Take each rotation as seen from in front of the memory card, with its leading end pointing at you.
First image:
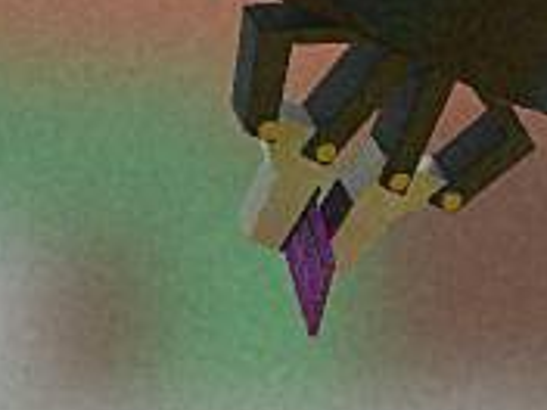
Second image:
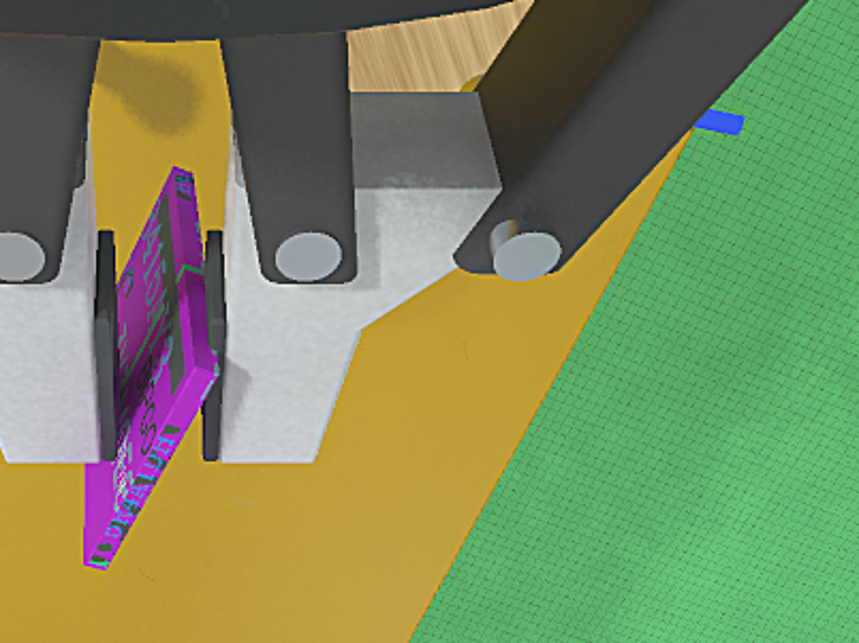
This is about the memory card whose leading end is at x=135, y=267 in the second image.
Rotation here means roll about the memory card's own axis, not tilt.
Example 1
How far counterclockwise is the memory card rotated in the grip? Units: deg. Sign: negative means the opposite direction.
23
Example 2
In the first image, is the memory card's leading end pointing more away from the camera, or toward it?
Toward
